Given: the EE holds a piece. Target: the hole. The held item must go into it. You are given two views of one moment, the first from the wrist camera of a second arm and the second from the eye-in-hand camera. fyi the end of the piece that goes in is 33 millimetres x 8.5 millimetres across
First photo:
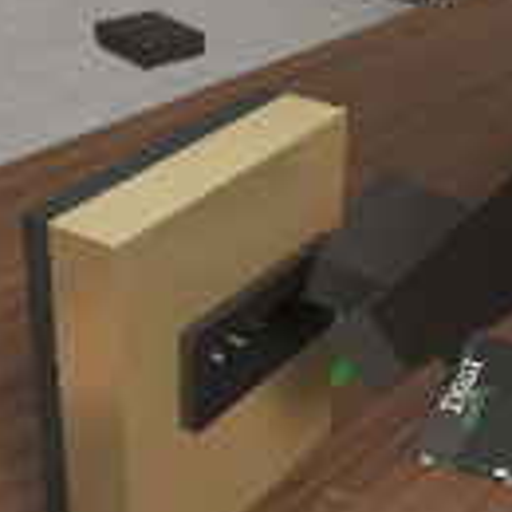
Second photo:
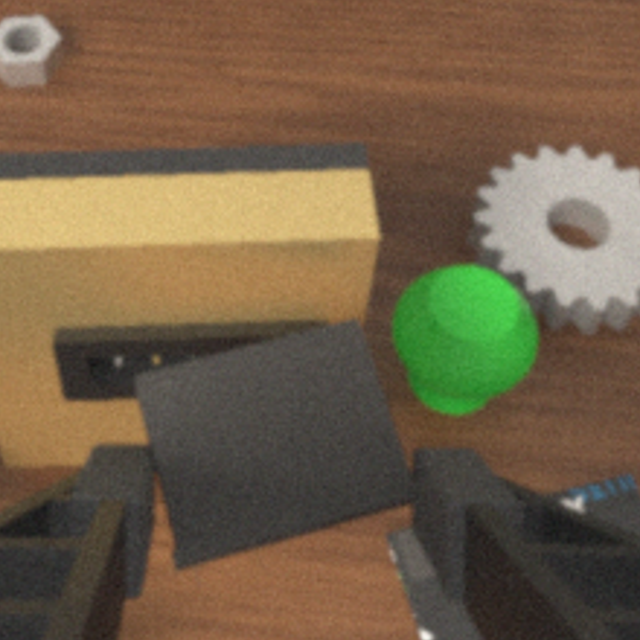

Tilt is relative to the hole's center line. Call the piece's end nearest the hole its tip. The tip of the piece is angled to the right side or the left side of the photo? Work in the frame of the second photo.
It is angled to the left side.
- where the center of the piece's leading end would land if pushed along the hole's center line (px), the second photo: [242, 302]
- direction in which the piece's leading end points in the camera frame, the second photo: [-0.27, -0.88, 0.40]
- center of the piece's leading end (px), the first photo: [341, 228]
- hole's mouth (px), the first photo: [269, 330]
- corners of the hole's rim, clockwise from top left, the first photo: [211, 351], [322, 268], [320, 311], [212, 397]
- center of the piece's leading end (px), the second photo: [245, 353]
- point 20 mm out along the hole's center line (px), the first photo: [371, 368]
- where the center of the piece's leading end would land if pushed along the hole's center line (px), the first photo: [297, 214]
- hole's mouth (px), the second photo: [192, 369]
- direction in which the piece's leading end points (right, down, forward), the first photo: [-0.90, -0.40, 0.17]
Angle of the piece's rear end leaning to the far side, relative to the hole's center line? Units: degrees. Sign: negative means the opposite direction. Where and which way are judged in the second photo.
15
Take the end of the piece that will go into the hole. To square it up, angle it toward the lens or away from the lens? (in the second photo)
Away from the lens
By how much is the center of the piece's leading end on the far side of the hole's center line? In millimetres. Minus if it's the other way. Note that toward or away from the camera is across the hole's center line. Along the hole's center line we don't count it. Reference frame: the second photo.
-19
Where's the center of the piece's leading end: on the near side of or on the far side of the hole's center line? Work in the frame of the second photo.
near side
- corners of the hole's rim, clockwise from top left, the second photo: [87, 358], [297, 351], [294, 379], [91, 386]
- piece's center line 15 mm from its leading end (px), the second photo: [275, 454]
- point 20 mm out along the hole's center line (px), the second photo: [196, 485]
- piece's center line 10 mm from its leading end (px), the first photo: [397, 252]
